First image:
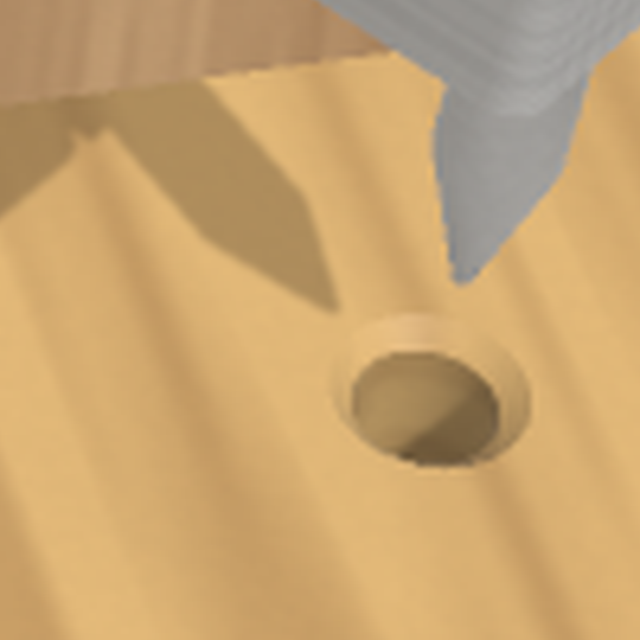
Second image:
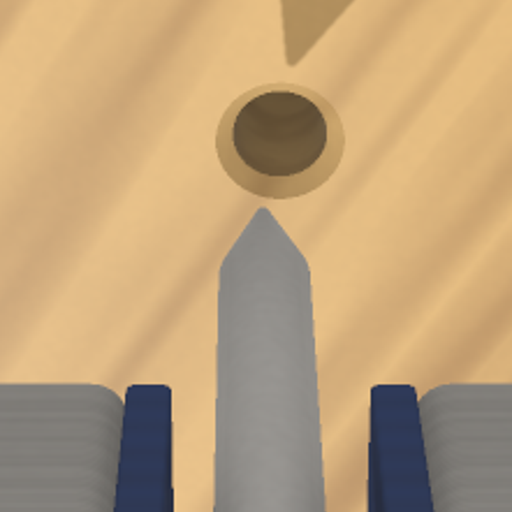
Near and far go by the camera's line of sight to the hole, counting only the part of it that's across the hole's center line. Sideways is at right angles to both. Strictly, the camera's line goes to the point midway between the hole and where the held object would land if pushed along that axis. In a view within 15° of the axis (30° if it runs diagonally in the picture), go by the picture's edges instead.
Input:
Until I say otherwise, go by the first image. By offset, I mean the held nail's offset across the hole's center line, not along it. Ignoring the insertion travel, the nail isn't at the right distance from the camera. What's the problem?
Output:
It's too close to the camera.

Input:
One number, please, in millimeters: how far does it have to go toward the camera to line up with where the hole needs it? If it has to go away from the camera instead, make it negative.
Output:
-1.3 mm
